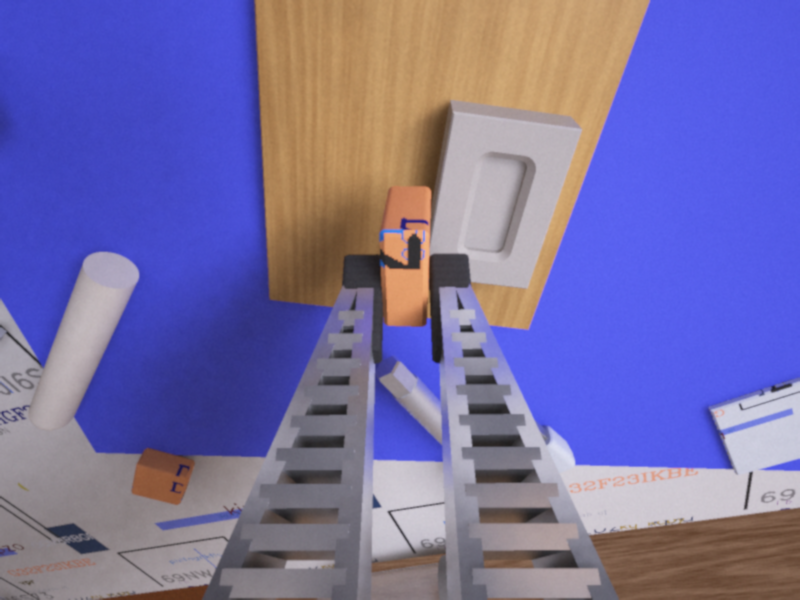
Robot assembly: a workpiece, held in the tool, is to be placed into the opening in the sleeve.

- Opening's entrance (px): (494, 211)
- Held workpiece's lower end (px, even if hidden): (409, 232)
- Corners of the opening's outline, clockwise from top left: (484, 158), (530, 164), (503, 257), (462, 252)
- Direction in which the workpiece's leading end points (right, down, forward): [0.07, -0.61, 0.79]
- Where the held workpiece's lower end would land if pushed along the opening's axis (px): (410, 217)
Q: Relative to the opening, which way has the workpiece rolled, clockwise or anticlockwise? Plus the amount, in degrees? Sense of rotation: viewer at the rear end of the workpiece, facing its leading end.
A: Anticlockwise, 8°
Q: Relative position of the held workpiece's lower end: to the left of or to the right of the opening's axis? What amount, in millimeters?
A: Left, 19.6 mm
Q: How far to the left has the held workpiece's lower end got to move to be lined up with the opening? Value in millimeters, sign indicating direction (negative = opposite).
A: -19.6
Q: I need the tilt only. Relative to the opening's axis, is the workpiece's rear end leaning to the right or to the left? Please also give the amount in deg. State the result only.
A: Left, 2°
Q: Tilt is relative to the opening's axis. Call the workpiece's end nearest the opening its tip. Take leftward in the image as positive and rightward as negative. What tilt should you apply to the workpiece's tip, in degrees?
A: 2°
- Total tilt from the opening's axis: 2°
